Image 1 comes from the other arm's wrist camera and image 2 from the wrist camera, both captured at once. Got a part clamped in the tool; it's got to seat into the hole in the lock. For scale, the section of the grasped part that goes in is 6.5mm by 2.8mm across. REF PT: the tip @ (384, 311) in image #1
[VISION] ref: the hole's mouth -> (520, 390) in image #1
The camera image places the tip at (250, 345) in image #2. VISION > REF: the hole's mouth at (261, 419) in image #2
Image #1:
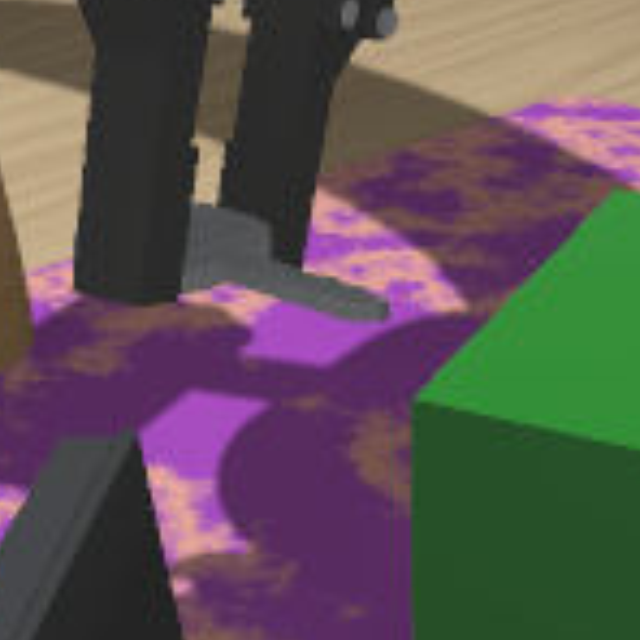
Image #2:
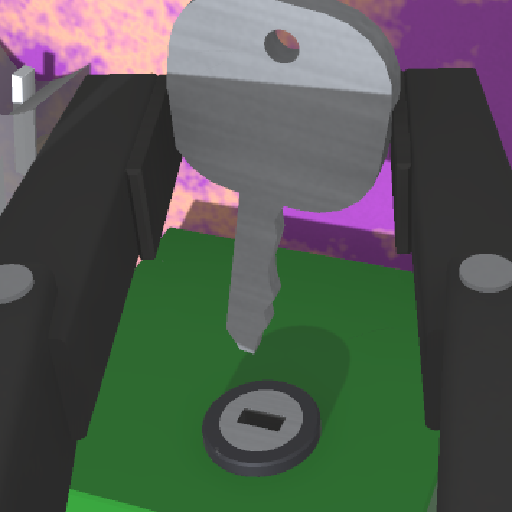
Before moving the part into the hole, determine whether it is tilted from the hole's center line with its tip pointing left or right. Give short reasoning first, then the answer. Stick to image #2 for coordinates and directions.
Tip at (250, 345)
30 mm back along its center line: (272, 162)
If it were straight, that would be at (231, 153)
The difference has a component of 40.0 px right
At about 8.55 px/mm, that's 40.0 / 8.55 = 4.7 mm
Its back end leans asin(4.7 / 30) = 9° that way, so its tip points left
Answer: Left
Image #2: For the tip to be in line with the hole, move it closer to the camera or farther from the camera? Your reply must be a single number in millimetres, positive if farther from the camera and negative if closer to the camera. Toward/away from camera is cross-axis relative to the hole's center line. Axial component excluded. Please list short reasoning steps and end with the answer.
Image #2: tip at (250, 345), hole at (261, 419)
Image #1: tip at (384, 311), hole at (520, 390)
Let g be the gap along the axis, d the offset away from image #2's camera, and s the offset to the right in image #2
s ≈ -0.4 mm
In image #2 it looks 9.9 mm out along the axis: 0.7 g + 0.71 d = 9.9
In image #1 it looks -6.3 mm across the axis (down is positive): 1.0 d - 0.04 s = -6.3
Solving: g = 20.5 mm, d = -6.3 mm
Answer: 6.3
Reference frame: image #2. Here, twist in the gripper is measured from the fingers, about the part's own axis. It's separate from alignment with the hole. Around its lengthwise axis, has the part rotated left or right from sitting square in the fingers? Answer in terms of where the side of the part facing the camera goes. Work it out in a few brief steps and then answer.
Across its tip, its midline runs from (244, 342) to (257, 347)
Square in the fingers, that would run from (243, 344) to (258, 345)
So it's rolled about 16° left
Answer: Left
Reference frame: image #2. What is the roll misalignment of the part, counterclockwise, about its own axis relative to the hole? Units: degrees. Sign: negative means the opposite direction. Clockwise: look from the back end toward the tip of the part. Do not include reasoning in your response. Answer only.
3
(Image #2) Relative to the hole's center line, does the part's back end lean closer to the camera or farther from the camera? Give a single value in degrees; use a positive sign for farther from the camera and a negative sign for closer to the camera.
-4
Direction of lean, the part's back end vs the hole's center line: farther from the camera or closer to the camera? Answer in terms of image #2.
Closer
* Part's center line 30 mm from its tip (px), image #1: (215, 258)
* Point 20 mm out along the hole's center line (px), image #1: (379, 358)
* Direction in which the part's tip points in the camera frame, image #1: [0.87, 0.22, -0.44]
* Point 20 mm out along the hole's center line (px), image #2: (251, 316)
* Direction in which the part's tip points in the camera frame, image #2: [-0.16, 0.81, 0.57]
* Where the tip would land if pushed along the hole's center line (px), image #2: (261, 451)
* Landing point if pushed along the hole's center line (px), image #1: (529, 341)
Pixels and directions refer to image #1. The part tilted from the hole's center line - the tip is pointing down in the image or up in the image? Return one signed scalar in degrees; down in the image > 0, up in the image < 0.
4
